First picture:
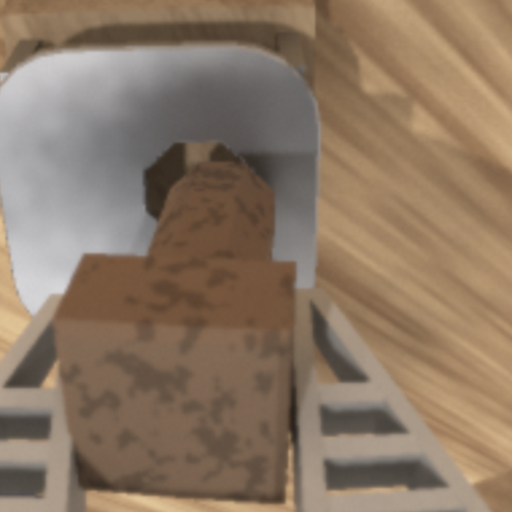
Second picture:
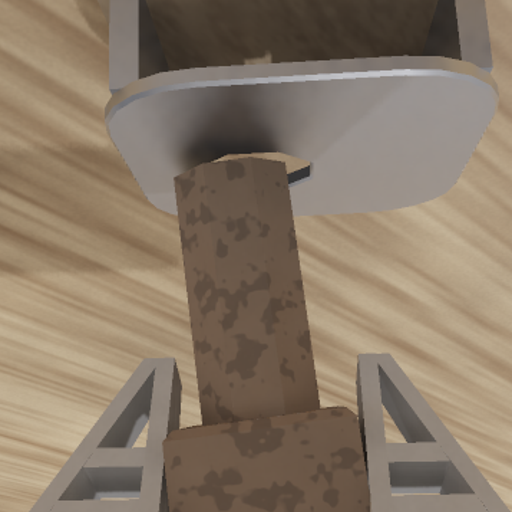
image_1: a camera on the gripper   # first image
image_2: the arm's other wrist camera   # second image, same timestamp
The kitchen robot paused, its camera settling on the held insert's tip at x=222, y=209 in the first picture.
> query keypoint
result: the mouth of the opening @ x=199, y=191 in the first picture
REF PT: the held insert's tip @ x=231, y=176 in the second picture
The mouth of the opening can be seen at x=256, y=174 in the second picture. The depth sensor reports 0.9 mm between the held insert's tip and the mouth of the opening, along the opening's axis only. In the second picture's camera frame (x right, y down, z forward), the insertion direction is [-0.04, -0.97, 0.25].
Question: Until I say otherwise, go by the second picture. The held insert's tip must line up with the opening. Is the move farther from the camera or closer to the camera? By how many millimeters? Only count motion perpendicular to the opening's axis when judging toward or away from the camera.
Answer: 2.1 mm farther
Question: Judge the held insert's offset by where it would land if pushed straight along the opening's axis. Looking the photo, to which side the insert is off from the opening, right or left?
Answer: Left
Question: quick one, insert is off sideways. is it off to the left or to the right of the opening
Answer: to the left
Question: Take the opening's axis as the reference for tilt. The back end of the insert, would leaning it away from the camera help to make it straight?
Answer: No
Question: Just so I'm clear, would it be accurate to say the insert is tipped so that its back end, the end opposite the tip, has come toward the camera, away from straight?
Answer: No
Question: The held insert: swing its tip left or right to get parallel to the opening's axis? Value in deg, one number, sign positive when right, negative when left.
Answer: +5
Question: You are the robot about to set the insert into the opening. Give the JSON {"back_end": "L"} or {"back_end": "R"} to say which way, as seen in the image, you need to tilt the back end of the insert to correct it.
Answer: {"back_end": "L"}
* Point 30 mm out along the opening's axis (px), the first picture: x=188, y=336
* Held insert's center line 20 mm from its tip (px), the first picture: x=204, y=291
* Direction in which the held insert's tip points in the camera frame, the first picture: [0.13, -0.41, 0.90]
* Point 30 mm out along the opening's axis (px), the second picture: x=266, y=417
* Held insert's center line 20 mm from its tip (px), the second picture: x=252, y=337
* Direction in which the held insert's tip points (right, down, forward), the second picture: [-0.13, -0.97, 0.19]
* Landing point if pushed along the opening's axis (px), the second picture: x=231, y=169
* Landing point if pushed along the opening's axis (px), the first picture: x=222, y=206
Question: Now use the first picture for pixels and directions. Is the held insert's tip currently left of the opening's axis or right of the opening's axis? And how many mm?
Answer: 3.1 mm right
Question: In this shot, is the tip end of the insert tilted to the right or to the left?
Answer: It's tilted to the right.
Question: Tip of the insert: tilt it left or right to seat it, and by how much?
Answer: Left by 5°
